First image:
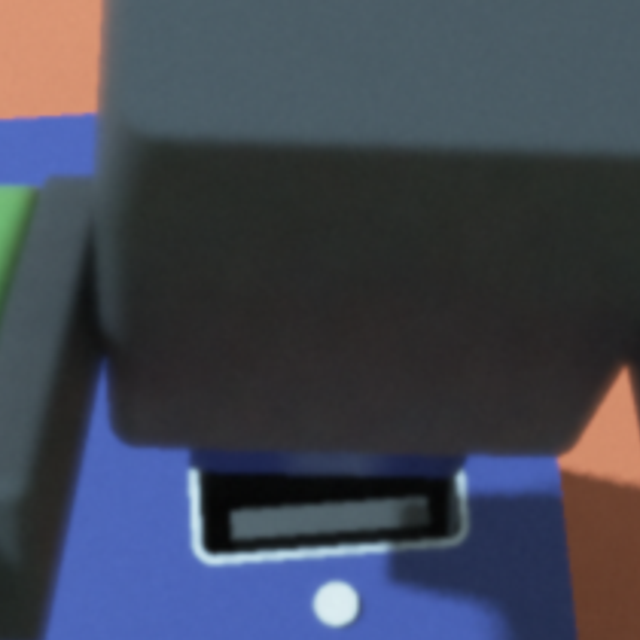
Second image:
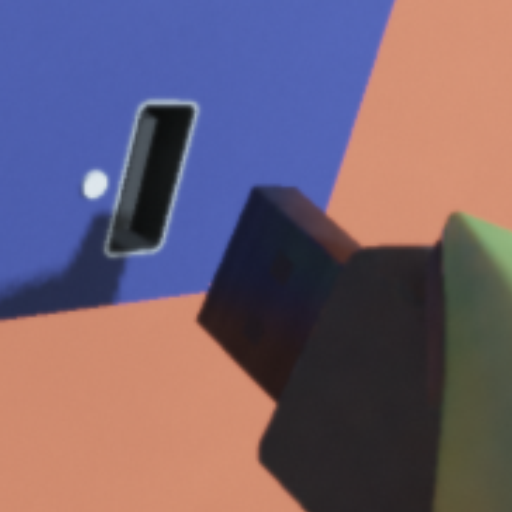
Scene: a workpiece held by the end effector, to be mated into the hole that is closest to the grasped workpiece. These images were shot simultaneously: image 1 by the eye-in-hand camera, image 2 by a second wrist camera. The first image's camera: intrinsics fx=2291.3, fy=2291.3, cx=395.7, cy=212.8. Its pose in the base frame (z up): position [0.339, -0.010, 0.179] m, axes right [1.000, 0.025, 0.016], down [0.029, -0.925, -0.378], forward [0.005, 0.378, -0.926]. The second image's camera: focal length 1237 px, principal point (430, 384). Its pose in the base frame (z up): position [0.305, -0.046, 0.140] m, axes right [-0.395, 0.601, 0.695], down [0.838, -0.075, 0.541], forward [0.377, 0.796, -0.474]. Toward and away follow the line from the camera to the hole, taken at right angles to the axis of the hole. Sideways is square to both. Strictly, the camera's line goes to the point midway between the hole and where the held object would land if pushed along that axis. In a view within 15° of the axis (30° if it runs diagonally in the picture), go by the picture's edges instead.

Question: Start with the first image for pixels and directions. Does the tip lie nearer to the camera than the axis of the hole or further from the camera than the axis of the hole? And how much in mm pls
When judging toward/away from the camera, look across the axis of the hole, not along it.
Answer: 0.0 mm

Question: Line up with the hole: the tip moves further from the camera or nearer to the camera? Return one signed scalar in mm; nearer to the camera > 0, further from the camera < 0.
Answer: 0.0

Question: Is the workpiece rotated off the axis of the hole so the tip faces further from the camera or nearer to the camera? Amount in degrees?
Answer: further, 0.8°

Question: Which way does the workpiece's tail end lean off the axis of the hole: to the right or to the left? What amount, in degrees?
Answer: right, 4.6°

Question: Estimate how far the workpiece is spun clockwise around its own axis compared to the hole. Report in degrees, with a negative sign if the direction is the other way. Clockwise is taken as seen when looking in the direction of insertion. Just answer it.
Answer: +4.3

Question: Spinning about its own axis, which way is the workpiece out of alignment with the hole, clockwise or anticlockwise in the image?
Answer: It's out clockwise.
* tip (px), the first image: (325, 426)
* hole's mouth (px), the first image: (328, 496)
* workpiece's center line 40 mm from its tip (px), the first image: (422, 23)
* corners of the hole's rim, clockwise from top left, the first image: (195, 453), (453, 435), (463, 538), (200, 558)
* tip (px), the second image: (243, 253)
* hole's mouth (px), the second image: (150, 180)
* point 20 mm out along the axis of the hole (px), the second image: (316, 311)
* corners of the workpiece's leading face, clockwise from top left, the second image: (251, 182), (295, 184), (236, 317), (192, 321)
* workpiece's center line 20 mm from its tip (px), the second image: (419, 421)
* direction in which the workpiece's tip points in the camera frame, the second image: [-0.66, -0.61, 0.45]
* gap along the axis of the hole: 11.7 mm
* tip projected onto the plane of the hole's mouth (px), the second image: (150, 180)
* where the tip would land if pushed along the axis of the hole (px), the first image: (328, 495)
